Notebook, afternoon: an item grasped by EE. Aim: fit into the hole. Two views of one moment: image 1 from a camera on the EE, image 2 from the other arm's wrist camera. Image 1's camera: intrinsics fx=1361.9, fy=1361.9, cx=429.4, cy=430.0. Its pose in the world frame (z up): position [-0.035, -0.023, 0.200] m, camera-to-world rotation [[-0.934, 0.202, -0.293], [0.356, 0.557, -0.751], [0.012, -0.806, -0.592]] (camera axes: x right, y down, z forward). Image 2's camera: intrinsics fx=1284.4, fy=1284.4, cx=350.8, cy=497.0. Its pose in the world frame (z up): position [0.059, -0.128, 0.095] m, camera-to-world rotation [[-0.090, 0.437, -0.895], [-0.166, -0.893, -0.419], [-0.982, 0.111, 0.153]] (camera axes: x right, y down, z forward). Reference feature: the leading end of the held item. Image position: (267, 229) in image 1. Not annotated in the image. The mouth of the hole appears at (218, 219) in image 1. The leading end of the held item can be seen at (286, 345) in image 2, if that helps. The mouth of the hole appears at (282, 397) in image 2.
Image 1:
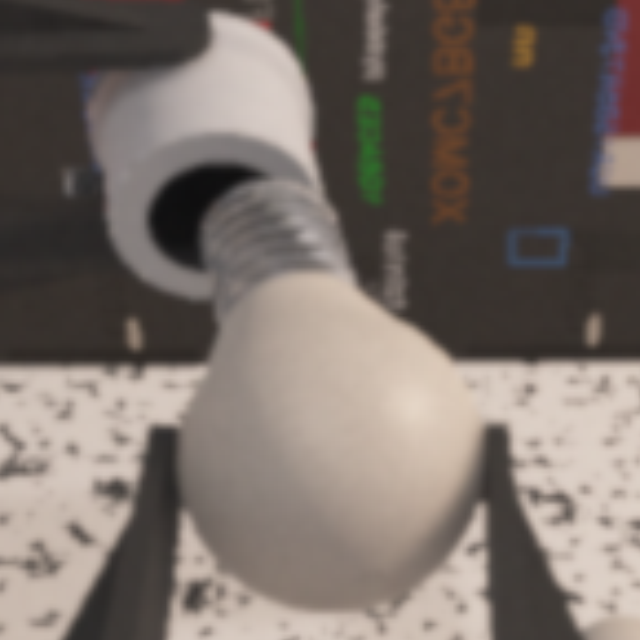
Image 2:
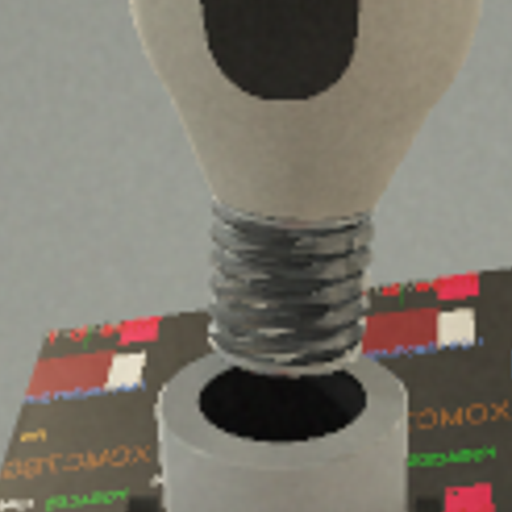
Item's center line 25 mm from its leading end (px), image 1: (309, 378)
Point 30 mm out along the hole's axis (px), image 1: (246, 388)
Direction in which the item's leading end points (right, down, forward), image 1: [-0.26, -0.75, 0.60]
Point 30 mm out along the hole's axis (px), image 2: (274, 113)
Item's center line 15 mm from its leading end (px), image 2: (293, 210)
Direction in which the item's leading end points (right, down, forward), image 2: [-0.08, 0.85, 0.52]
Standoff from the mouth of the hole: 3 mm
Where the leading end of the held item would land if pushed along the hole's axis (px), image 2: (286, 371)
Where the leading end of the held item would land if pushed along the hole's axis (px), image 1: (263, 214)
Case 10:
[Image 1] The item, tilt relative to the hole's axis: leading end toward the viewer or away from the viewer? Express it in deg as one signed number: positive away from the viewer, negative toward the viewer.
-4.2
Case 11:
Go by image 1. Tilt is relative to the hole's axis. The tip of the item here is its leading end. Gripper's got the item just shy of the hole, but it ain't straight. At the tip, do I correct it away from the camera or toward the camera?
Away
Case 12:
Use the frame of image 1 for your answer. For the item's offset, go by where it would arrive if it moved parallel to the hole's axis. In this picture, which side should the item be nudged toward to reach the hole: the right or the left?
It should be nudged toward the left.
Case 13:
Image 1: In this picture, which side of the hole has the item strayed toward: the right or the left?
It has strayed toward the right.
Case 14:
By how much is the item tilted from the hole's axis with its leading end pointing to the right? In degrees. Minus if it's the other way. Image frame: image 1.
-3.2
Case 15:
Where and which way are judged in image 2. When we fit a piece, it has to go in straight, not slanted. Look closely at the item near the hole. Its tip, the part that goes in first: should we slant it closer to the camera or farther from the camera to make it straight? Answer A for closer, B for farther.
B
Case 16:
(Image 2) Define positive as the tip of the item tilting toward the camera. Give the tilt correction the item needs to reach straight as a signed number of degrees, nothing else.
-3.1
